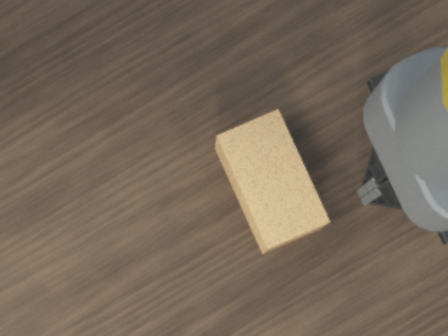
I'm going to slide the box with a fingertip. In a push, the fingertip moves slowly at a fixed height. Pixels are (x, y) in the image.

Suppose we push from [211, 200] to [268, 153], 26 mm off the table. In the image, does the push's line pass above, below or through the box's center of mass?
Above it

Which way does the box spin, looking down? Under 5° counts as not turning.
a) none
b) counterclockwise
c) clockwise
c
